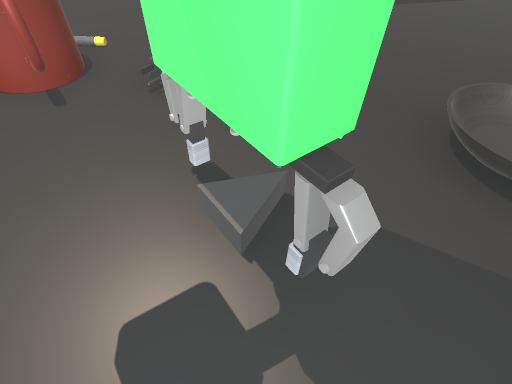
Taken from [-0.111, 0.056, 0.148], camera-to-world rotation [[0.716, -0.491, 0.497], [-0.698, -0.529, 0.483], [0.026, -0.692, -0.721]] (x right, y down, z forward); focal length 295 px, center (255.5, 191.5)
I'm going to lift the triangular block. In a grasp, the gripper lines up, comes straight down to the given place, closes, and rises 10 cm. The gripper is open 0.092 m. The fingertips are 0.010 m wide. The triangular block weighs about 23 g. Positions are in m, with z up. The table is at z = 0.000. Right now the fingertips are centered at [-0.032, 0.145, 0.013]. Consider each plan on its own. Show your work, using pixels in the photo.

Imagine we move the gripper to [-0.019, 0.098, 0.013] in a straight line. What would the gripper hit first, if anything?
Path of the gripper's tip: [242, 204] to [316, 239]
Height above the table: 0.013 m to 0.013 m
After 0.037 m, a finger hits the triangular block at [242, 178].
Answer: The triangular block

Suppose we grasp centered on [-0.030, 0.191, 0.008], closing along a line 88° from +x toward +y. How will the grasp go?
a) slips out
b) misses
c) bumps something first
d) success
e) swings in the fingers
Open fingertips: [165, 140] and [241, 209]
Their height above the table: 0.008 m
Way in: a finger hits the triangular block at [244, 207].
Answer: c

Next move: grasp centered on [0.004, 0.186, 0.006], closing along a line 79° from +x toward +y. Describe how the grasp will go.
Open fingertips: [211, 126] and [276, 194]
Their height above the table: 0.006 m
Way in: a finger hits the triangular block at [282, 177].
Answer: A finger hits the triangular block on the way in.

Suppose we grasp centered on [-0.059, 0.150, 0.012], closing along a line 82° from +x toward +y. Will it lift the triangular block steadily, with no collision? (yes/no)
Open fingertips: [166, 179] and [246, 286]
Their height above the table: 0.012 m
Way in: clear.
Between the pads: nothing. They close 0.006 m to the side of it.
Answer: no

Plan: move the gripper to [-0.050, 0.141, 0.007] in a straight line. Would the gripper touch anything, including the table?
Path of the gripper's tip: [242, 204] to [223, 230]
Height above the table: 0.013 m to 0.007 m
Nothing is in the way.
Answer: No.

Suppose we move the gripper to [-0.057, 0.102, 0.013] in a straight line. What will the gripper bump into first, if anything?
Path of the gripper's tip: [242, 204] to [263, 278]
Height above the table: 0.013 m to 0.013 m
After 0.025 m, a finger hits the triangular block at [199, 184].
Answer: The triangular block
